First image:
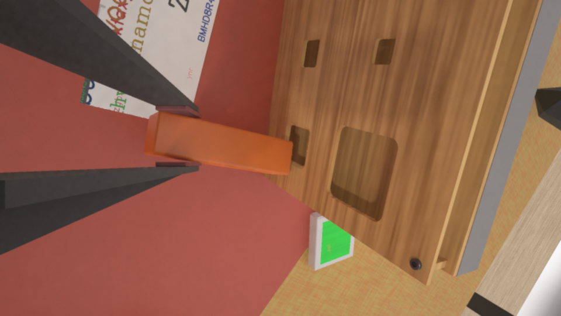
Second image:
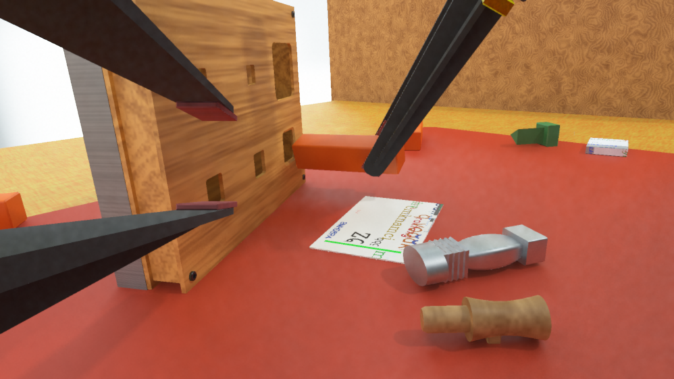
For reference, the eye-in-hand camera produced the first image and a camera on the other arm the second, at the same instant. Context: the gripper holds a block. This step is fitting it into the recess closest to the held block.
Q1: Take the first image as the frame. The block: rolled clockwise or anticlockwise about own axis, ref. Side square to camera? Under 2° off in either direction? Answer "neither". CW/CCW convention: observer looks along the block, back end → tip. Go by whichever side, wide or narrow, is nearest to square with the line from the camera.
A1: anticlockwise
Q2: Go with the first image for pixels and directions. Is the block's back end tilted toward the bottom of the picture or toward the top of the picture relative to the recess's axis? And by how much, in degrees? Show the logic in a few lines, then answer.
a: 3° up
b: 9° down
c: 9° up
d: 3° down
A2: Tip at [282, 158]
50 mm back along its center line: [203, 143]
If it were straight, that would be at [200, 158]
The difference has a component of 14.8 px toward the top of the picture
At about 1.94 px/mm, that's 14.8 / 1.94 = 7.6 mm
Its back end leans asin(7.6 / 50) = 9° that way, so its tip points toward the bottom of the picture
So: c
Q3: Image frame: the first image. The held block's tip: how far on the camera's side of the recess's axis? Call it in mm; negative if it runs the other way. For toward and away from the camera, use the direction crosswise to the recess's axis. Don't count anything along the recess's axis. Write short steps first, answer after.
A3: The first image: tip at [282, 158], recess at [295, 144]
The second image: tip at [299, 151], recess at [289, 146]
Let g be the gap along the axis, d the offset away from the first image's camera, and s the offset downward in the first image
s ≈ 8.3 mm
In the first image it looks 7.6 mm out along the axis: 0.82 g + 0.57 d - 0.02 s = 7.6
In the second image it looks 3.6 mm across the axis (down is positive): 0.9 d - 0.44 s = 3.6
Solving: g = 3.9 mm, d = 8.1 mm
So: -8.1
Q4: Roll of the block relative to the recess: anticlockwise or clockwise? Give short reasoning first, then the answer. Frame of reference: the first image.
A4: Across its tip, its midline runs from [280, 173] to [284, 143]
Matched to the recess, that would run from [278, 172] to [286, 144]
So it's rolled about 16° anticlockwise
So: anticlockwise
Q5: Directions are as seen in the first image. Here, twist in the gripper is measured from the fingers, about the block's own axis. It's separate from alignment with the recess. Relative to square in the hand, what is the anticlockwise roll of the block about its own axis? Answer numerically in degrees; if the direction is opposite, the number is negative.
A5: 0
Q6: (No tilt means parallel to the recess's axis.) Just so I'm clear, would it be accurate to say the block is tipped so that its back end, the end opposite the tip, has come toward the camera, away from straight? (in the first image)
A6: Yes
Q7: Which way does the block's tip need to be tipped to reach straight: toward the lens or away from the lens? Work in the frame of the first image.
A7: Toward the lens, by 3°.
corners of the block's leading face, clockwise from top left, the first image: [275, 144], [293, 143], [289, 174], [272, 172]
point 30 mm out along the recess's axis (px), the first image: [249, 143]
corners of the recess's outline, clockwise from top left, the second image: [283, 133], [293, 128], [295, 157], [285, 164]
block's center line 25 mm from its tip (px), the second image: [330, 152]
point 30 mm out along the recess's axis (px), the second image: [330, 146]
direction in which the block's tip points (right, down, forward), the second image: [-0.92, -0.07, 0.39]
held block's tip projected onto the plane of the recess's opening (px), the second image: [294, 151]
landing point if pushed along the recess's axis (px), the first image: [287, 158]
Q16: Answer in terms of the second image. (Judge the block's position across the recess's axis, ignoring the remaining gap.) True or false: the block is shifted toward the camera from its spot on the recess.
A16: False
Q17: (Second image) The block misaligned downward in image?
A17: Yes
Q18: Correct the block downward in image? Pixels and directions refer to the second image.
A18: No
